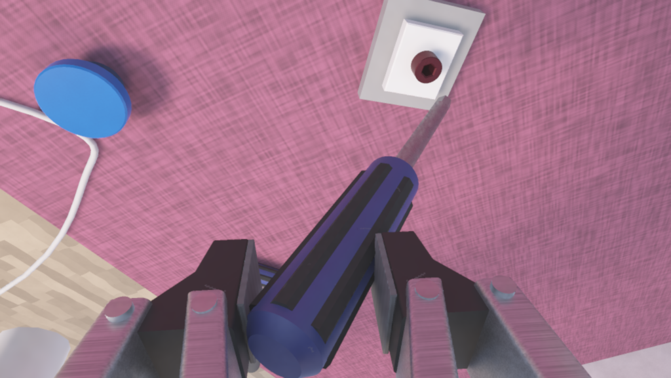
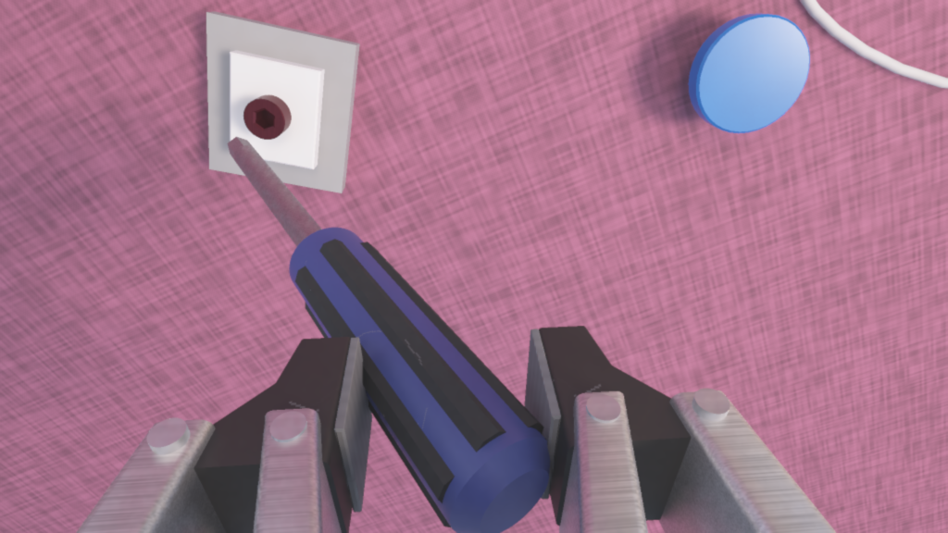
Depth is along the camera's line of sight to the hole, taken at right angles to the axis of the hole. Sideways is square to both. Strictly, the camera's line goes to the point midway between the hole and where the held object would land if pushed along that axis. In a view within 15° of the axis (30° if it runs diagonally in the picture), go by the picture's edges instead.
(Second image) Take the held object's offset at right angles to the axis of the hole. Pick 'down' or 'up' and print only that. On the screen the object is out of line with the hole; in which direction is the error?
down

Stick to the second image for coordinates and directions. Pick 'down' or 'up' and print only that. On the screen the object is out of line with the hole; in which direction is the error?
down

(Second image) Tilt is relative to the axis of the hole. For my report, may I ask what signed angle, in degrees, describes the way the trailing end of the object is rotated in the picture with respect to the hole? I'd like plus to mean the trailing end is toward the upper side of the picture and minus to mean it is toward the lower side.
-7°

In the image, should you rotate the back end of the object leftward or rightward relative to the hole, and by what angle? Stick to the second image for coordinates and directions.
Leftward, 32°

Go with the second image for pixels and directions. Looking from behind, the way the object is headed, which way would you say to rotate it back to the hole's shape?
Clockwise.

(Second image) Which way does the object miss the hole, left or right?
right

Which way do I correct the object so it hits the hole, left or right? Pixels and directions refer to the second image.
left
